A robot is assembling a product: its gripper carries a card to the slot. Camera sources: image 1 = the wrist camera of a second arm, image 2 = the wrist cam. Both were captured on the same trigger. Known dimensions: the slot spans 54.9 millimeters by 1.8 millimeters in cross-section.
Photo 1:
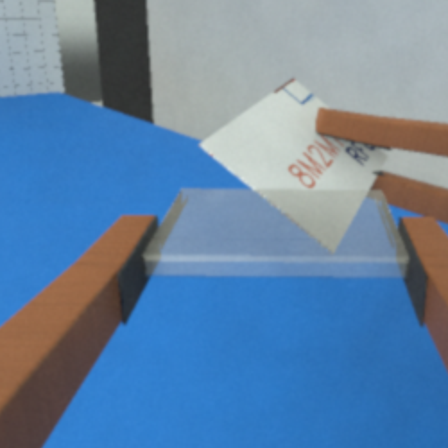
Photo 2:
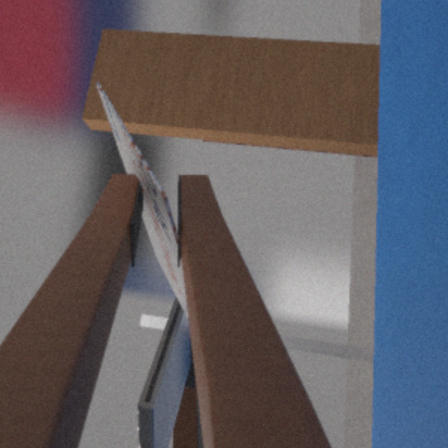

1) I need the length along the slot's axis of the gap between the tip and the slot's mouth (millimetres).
10.8
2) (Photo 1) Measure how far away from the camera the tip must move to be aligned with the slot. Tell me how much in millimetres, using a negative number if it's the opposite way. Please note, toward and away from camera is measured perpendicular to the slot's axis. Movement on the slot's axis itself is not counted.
-5.0
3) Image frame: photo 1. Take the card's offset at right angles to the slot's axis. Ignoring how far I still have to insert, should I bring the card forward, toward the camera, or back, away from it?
I should bring it forward.
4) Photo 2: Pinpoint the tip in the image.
(183, 307)
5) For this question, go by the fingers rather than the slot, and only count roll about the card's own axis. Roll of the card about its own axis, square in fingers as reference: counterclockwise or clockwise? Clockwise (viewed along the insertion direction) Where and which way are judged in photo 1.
Counterclockwise
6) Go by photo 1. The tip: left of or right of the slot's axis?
Left
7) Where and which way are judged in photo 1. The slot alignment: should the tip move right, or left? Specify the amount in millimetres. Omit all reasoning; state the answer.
4.7 mm right
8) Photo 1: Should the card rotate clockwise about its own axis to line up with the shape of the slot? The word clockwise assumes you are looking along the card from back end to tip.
Yes
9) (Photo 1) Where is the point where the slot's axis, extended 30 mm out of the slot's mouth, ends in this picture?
(284, 168)
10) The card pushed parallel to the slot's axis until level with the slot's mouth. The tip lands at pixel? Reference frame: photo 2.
(183, 329)
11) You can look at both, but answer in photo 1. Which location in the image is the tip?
(266, 199)
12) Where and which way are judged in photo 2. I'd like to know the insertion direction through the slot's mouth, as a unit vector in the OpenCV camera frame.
[-0.02, 0.91, 0.41]
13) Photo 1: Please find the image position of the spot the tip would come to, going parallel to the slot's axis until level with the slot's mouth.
(264, 211)
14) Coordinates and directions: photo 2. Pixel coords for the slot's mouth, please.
(168, 338)
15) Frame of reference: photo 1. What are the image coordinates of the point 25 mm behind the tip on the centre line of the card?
(293, 169)
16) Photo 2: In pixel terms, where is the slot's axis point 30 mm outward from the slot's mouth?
(168, 272)
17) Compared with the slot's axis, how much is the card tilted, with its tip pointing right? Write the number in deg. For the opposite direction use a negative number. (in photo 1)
-18
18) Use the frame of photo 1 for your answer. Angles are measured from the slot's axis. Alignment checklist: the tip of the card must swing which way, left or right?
right
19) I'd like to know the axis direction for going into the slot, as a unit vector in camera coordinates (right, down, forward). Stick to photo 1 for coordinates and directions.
[0.01, 0.34, -0.94]
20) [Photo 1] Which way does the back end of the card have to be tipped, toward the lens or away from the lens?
Away from the lens
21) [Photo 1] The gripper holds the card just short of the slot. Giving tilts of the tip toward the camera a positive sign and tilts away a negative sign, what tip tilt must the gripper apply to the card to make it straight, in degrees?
+9°
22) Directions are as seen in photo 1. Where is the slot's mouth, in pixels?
(281, 197)
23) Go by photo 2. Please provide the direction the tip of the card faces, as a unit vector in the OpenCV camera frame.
[0.16, 0.74, 0.66]
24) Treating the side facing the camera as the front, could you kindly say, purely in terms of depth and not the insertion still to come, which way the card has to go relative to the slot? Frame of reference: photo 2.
Toward the front
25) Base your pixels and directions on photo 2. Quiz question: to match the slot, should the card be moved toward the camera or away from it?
Toward it
